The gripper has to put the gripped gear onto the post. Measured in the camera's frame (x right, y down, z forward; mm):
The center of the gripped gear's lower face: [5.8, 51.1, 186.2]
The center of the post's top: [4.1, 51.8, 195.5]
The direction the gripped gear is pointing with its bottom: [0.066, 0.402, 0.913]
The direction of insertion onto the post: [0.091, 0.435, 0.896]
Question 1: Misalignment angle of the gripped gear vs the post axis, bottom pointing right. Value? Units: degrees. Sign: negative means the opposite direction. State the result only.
-1
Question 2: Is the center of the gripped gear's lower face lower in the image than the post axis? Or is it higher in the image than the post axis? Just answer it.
Lower
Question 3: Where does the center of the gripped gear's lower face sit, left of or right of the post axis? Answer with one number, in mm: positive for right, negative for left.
3
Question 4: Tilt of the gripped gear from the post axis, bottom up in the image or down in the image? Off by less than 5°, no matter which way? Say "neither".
neither
